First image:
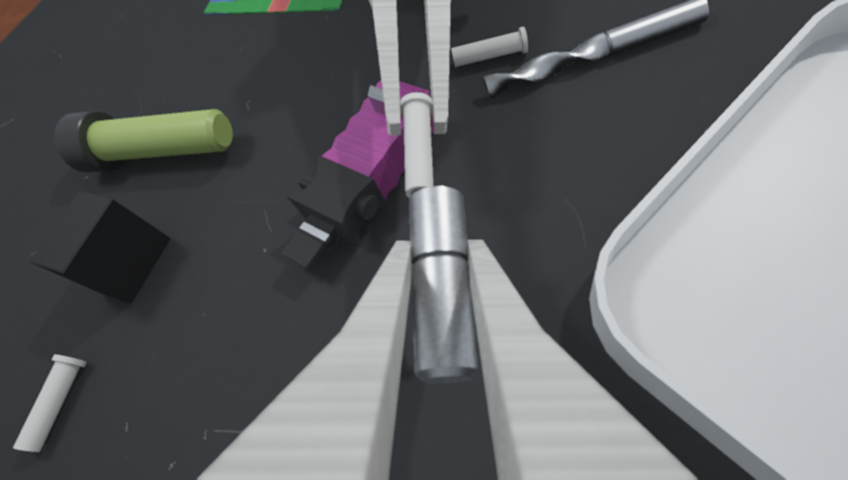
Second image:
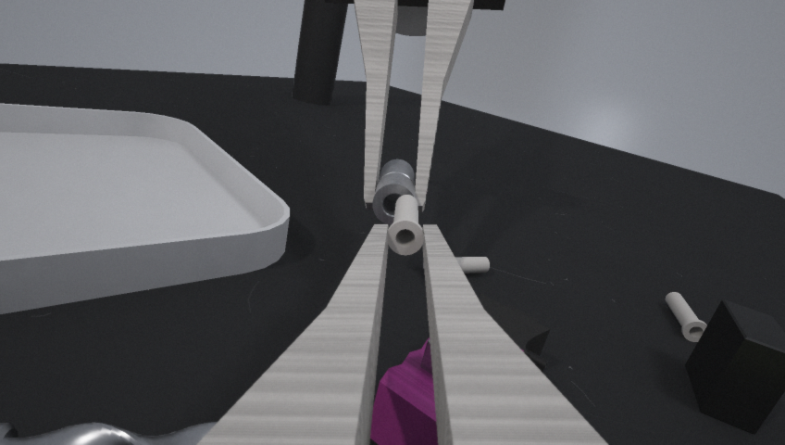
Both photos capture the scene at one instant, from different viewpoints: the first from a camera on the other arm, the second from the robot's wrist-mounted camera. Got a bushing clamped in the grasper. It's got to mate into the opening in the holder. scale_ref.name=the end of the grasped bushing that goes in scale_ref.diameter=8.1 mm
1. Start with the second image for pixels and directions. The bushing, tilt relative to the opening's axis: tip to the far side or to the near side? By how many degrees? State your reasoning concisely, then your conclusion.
If it were straight, the bushing would be seen about 16° from end-on
It's seen about 17° from end-on
Its rear end leans 17 - 16 = 1° to the far side, so its tip points to the near side
Final answer: near side, 1°

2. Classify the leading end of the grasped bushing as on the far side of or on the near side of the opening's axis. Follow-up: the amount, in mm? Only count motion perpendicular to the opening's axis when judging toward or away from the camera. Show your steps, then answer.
The second image: tip at [406, 205], opening at [393, 204]
The first image: tip at [419, 193], opening at [436, 200]
Let g be the gap along the axis, d the offset away from the second image's camera, and s the offset to the right in the second image
s ≈ 4.7 mm
In the second image it looks -0.4 mm out along the axis: 0.28 g + 0.96 d - 0.05 s = -0.4
In the first image it looks 2.4 mm out along the axis: 0.88 g - 0.48 d = 2.4
Solving: g = 2.3 mm, d = -0.8 mm
Final answer: near side, 0.8 mm

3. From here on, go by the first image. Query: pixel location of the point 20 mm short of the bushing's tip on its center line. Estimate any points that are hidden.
[417, 137]

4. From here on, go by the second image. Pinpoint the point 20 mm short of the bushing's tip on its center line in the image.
[406, 223]

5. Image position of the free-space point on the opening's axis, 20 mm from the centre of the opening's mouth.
[391, 222]

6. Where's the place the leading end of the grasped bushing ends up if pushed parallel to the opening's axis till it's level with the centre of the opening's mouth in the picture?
[406, 203]

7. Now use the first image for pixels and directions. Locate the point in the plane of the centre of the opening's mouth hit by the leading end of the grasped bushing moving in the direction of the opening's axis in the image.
[419, 200]
